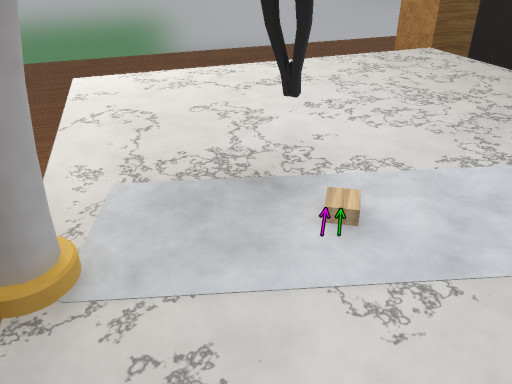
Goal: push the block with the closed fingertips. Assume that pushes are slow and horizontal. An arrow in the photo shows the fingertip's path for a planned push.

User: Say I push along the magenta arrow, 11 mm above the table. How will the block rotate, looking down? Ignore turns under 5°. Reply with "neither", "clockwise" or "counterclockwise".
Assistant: clockwise
